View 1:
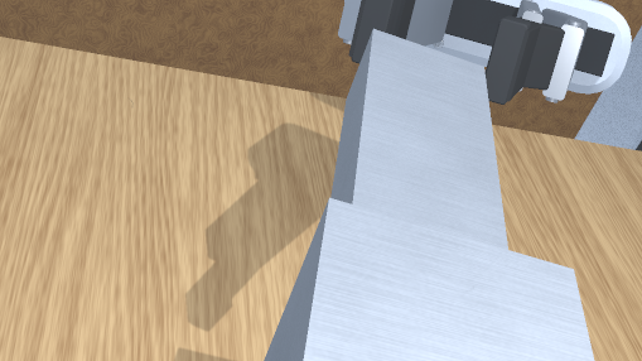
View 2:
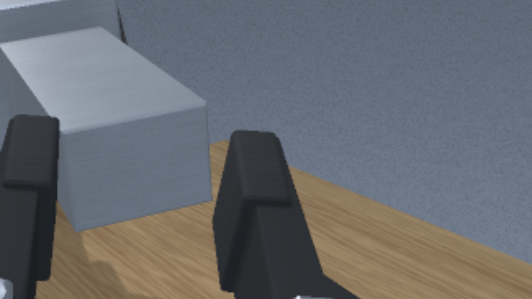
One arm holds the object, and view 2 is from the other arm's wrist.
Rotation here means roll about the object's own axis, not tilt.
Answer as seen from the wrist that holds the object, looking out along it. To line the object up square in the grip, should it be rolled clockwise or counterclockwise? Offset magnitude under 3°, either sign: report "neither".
Counterclockwise
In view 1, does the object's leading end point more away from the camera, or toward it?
Away
